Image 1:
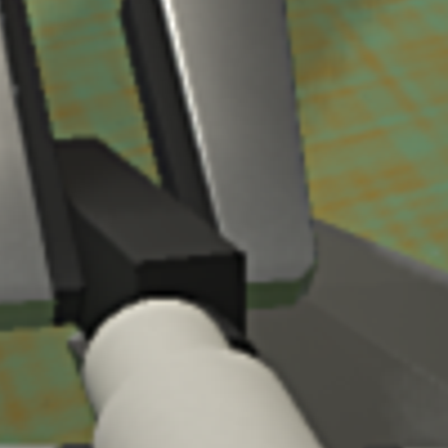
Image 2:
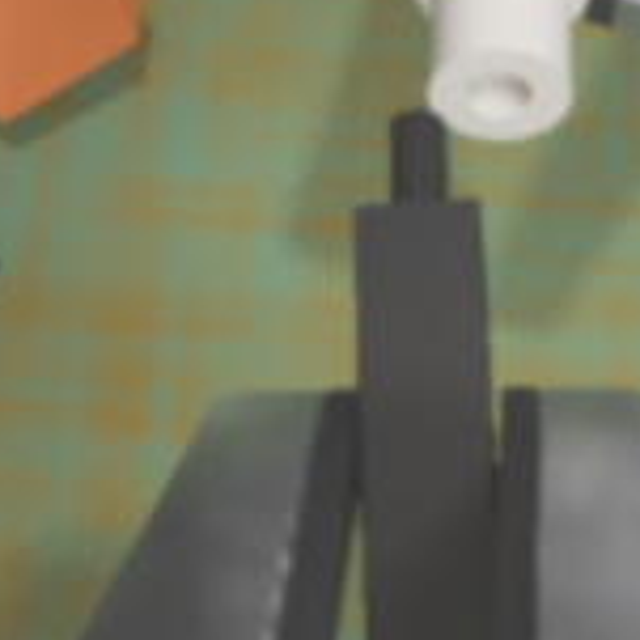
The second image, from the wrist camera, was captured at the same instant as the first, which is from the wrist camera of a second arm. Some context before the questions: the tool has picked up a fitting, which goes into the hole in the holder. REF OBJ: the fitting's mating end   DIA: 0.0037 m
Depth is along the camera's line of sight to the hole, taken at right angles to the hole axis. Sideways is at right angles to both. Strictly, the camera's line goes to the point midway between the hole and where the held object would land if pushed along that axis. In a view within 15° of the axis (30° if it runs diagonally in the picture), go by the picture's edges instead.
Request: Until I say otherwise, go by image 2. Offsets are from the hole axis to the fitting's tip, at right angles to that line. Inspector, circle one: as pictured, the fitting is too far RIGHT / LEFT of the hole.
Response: Left

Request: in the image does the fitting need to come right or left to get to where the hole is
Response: right

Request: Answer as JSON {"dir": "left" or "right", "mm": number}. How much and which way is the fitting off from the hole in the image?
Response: {"dir": "left", "mm": 5.2}

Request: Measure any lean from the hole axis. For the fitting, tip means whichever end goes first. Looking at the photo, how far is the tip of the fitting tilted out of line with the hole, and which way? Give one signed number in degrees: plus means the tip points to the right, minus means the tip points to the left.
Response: -4°

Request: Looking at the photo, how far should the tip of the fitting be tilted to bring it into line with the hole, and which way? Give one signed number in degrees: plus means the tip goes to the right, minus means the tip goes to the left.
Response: 4°

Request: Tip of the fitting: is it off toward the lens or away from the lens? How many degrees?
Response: Toward the lens, 8°

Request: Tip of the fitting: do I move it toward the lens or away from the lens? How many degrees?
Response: Away from the lens, 8°

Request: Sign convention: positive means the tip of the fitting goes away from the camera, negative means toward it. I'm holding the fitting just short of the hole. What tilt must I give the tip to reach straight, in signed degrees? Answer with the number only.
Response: 8

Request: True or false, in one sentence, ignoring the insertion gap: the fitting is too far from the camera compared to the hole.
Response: True, it is too far from the camera.

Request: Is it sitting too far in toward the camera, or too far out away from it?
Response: Too far out away from it

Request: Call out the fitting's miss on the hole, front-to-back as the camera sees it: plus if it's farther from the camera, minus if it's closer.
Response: +1.4 mm
